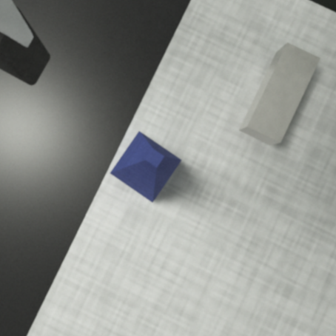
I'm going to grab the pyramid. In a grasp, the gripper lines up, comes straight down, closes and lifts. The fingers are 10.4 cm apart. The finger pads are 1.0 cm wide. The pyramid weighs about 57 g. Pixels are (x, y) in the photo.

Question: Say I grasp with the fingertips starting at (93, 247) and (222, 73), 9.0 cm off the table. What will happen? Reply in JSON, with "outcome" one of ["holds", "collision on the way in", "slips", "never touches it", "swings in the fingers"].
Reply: {"outcome": "holds"}
